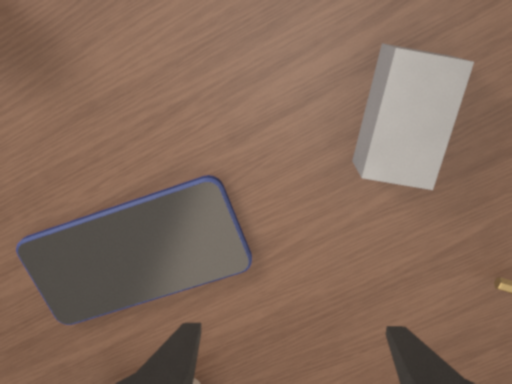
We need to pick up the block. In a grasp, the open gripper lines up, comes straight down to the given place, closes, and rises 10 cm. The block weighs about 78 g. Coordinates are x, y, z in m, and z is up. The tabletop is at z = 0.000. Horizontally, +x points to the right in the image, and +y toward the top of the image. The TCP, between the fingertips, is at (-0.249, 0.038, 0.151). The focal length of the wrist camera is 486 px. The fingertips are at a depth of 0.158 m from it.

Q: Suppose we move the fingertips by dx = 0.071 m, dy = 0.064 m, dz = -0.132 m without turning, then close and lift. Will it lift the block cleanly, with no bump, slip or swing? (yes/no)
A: yes

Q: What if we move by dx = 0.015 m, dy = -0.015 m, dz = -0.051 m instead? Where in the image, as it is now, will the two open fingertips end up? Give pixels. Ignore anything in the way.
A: (252, 282) and (390, 284)

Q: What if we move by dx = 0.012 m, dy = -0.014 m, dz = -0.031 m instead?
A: (244, 308) and (396, 310)

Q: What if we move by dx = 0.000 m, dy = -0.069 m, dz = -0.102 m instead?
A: (228, 317) and (333, 319)
